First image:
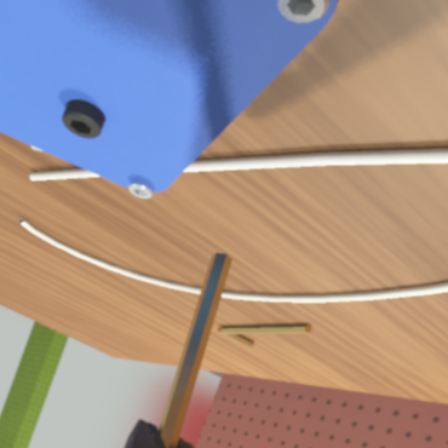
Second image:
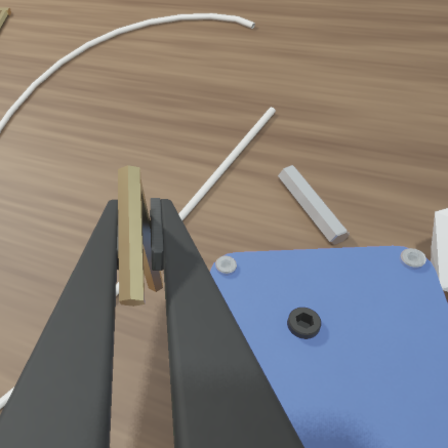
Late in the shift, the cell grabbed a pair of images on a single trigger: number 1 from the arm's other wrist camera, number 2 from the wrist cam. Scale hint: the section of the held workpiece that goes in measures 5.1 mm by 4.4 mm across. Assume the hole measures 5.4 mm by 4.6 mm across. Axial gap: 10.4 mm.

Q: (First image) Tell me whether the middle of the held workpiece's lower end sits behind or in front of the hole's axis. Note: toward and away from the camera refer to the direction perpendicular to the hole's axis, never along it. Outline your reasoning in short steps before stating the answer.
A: The first image: tip at (222, 256), hole at (80, 127)
The second image: tip at (155, 284), hole at (304, 320)
Let g be the gap along the axis, d the offset away from the first image's camera, and s the offset to the right in the first image
s ≈ 40.9 mm
In the first image it looks 13.3 mm out along the axis: 0.9 g + 0.43 d - 0.07 s = 13.3
In the second image it looks -42.6 mm across the axis (right is positive): -0.56 d - 0.83 s = -42.6
Solving: g = 10.6 mm, d = 15.5 mm
Answer: Behind
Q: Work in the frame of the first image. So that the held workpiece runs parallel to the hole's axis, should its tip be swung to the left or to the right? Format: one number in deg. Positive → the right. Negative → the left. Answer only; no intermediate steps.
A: 2
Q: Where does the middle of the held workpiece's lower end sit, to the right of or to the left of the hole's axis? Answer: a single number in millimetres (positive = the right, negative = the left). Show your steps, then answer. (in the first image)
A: Tip at (222, 256), hole at (80, 127)
Gap along the axis ≈ 10.4 mm
Pushed straight in, it lands at (237, 216)
Its miss has a component of 177.2 px to the right
Scale that way ≈ 4.34 px/mm
Offset = 177.2 / 4.34 = 40.8 mm
Answer: 40.8
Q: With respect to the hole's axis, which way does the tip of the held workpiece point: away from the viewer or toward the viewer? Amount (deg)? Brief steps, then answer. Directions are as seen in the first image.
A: If it were straight, the held workpiece would be seen about 70° from end-on
It's seen about 60° from end-on
Its back end leans 70 - 60 = 10° toward the viewer, so its tip points away from the viewer
Answer: Away, 10°
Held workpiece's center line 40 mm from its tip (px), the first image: (176, 409)
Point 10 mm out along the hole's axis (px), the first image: (64, 170)
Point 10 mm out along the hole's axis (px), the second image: (309, 305)
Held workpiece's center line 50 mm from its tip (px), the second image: (139, 222)
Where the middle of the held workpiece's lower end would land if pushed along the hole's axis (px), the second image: (158, 299)
